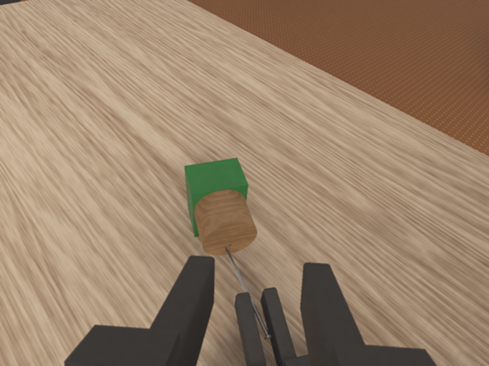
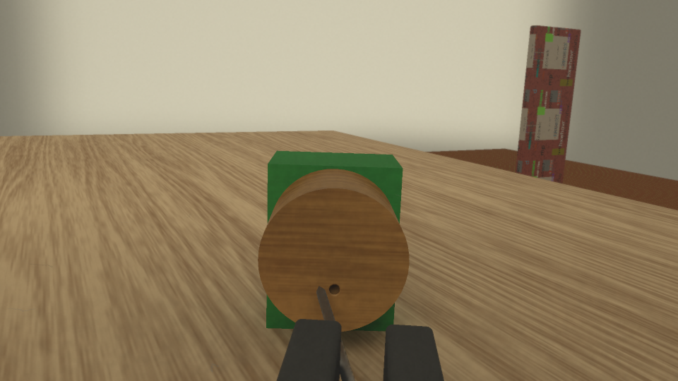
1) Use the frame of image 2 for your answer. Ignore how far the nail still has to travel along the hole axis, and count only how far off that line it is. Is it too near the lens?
Yes
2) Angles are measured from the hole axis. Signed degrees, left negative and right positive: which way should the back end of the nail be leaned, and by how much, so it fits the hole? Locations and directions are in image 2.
-8°
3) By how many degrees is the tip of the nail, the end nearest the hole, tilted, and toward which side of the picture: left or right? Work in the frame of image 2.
8° to the left
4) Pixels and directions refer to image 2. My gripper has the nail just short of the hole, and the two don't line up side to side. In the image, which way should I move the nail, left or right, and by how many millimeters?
Right, 4.6 mm
